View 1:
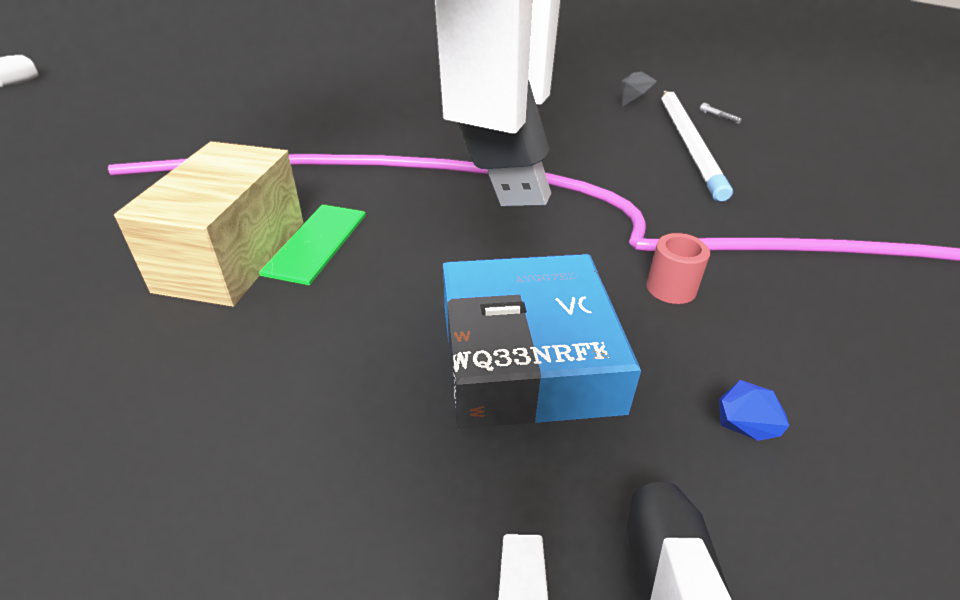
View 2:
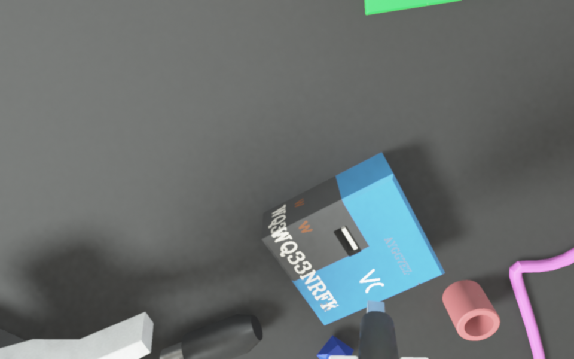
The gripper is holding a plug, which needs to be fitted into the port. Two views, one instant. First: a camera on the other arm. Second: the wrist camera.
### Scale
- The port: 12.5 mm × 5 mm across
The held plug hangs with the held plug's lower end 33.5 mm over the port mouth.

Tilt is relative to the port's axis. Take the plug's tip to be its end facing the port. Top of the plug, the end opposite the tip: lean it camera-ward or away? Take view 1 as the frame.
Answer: Away
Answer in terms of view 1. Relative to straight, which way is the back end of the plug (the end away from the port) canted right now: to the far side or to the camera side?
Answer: Camera side
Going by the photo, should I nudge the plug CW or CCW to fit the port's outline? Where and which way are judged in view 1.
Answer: Nudge it 31° CCW.
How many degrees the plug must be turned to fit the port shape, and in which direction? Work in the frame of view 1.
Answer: 31° counterclockwise
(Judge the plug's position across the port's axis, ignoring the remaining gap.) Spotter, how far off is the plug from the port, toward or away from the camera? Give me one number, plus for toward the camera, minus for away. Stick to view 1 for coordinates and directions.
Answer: -1.6 mm
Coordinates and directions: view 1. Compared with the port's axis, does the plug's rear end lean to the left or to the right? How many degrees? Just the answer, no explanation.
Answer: 20° left
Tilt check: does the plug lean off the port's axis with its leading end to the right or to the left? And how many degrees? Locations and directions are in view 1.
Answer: 20° right
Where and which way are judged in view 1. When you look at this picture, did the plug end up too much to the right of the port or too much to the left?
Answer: right
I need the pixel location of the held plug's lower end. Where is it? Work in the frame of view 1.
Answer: [526, 200]
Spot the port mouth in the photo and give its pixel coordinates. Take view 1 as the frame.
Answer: [503, 308]
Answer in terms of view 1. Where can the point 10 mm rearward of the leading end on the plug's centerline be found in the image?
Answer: [513, 165]
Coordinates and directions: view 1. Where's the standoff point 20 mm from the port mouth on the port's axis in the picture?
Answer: [506, 249]
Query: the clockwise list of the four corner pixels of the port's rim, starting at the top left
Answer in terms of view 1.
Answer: [480, 304], [524, 301], [527, 312], [482, 315]
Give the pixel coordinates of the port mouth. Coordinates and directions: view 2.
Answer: [347, 241]
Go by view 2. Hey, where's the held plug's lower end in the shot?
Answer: [374, 321]
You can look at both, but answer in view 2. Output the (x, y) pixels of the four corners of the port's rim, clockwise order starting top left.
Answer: [332, 231], [346, 225], [362, 251], [349, 257]
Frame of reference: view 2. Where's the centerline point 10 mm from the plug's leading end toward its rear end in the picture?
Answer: [375, 340]
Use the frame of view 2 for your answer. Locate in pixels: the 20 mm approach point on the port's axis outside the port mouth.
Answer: [357, 279]
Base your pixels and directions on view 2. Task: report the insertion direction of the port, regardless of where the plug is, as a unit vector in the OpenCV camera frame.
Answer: [-0.01, -0.45, 0.89]
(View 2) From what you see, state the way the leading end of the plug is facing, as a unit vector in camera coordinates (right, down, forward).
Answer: [0.17, -0.16, 0.97]
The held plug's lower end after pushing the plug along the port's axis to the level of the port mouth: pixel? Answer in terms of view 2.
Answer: [355, 249]
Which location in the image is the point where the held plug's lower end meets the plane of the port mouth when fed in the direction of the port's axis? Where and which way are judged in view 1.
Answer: [518, 305]
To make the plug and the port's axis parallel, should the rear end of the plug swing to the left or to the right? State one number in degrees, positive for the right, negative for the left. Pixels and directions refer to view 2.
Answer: 6
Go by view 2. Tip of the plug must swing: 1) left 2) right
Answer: 1
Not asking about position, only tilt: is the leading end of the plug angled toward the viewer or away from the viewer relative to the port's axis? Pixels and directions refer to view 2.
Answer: Away
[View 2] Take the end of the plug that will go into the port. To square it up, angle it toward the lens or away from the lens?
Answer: Toward the lens
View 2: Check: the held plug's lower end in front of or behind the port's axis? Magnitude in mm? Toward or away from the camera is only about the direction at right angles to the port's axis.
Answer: 3.9 mm behind
